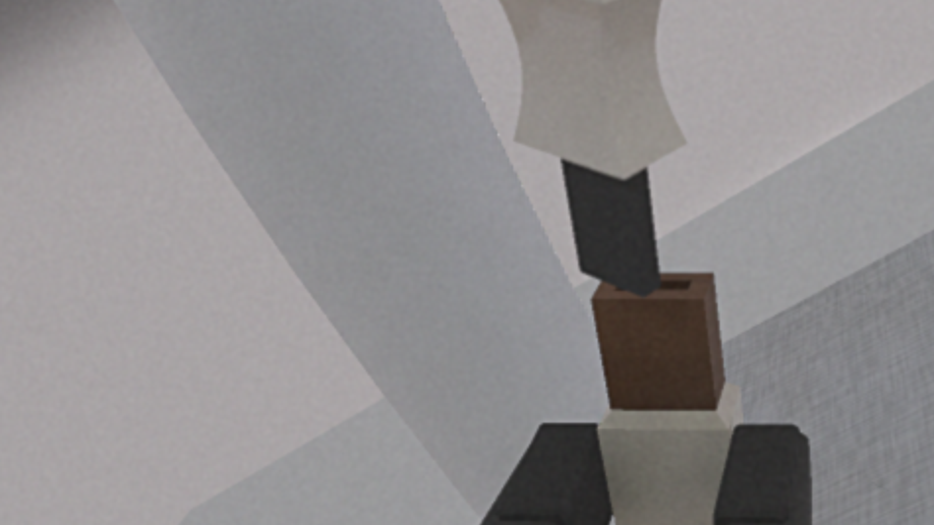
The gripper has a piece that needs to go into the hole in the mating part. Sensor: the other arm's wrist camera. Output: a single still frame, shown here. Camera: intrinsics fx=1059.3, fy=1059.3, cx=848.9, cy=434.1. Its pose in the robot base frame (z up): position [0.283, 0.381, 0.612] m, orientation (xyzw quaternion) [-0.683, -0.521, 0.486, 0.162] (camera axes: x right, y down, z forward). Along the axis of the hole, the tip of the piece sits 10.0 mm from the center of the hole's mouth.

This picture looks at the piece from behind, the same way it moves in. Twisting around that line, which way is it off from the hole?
Clockwise.
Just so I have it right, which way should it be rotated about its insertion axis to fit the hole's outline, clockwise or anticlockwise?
Anticlockwise
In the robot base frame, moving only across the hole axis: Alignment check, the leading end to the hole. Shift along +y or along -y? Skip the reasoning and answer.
-y
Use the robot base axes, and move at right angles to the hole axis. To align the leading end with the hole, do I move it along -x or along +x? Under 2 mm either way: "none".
-x
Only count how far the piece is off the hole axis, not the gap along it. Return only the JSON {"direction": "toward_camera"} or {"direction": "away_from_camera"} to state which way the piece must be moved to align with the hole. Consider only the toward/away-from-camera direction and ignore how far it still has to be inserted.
{"direction": "away_from_camera"}
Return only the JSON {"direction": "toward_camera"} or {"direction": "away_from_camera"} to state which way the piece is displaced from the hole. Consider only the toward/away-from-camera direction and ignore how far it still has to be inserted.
{"direction": "toward_camera"}
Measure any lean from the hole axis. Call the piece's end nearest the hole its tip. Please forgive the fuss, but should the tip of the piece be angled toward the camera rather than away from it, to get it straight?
Yes
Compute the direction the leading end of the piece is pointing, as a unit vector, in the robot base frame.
[-0.11, -0.51, -0.85]
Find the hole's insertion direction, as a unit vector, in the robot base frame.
[0.00, -0.47, -0.88]
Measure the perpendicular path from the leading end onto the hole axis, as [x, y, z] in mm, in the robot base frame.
[-19.9, -1.3, 0.7]
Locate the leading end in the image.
(620, 280)
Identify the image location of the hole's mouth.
(653, 285)
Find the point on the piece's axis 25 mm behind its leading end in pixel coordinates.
(581, 10)
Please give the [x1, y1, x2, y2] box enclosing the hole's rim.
[614, 280, 692, 290]
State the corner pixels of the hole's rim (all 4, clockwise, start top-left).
(619, 280), (692, 280), (687, 290), (614, 290)
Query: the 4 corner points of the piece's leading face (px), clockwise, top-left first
(581, 273), (597, 263), (659, 287), (644, 298)
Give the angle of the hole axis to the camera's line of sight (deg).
65 degrees
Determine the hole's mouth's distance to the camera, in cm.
12.6 cm
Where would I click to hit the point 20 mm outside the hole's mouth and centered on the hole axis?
(629, 112)
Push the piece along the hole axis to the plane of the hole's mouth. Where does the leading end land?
(635, 371)
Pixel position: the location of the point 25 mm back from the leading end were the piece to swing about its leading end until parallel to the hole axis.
(575, 0)
